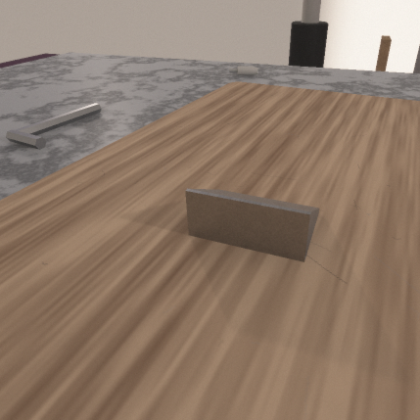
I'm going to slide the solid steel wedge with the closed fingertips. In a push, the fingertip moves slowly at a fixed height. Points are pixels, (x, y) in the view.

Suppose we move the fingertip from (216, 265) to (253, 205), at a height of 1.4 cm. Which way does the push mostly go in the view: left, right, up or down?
up

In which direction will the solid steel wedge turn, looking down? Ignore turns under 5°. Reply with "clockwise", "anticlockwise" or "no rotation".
no rotation
